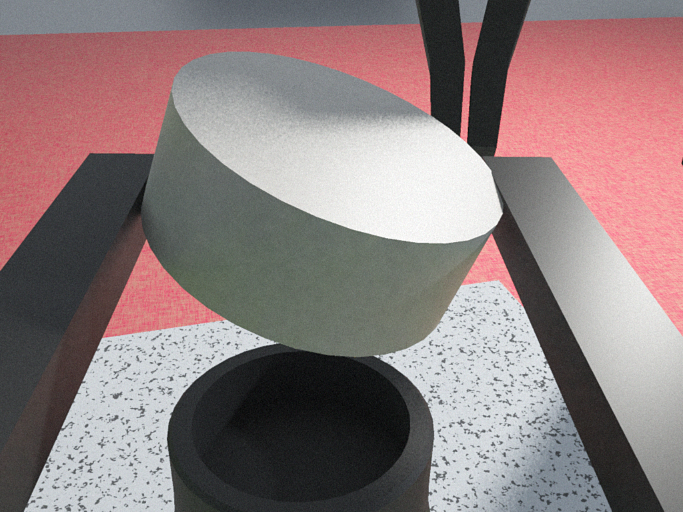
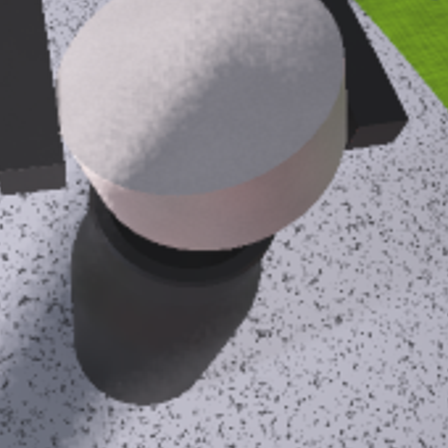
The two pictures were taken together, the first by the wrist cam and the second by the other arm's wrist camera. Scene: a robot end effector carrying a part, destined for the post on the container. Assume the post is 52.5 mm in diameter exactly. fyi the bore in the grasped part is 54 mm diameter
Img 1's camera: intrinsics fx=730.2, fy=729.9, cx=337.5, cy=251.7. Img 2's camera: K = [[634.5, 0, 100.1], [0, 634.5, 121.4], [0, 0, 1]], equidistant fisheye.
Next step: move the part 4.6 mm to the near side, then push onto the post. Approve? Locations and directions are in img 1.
No. Swing the part's back end 19° left and 6° to the far side, pivoting on its lower end. Then make that move, and slide it straight on.
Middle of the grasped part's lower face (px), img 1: (300, 242)
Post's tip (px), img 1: (301, 416)
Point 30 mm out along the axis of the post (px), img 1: (300, 288)
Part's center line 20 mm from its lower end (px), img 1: (339, 148)
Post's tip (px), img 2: (187, 194)
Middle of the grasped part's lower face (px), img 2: (215, 130)
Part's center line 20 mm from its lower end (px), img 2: (196, 71)
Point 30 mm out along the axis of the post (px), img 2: (205, 130)
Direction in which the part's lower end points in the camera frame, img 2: [0.32, 0.58, 0.75]
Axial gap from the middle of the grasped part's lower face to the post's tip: 36.7 mm
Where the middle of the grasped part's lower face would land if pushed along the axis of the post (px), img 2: (191, 209)
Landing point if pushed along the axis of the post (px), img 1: (302, 401)
